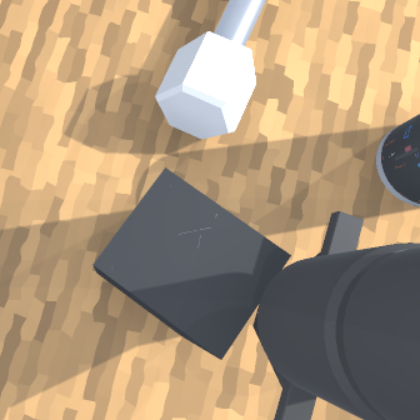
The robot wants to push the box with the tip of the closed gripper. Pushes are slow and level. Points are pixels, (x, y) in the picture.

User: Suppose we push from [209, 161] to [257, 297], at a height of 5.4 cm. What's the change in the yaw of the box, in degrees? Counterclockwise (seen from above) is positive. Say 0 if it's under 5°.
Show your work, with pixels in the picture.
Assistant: In the picture, it goes mostly down.
The center of mass is at [175, 266].
The push's line passes right of the center of mass.
Pushing down, right of the center of mass, turns it clockwise.
Answer: -31
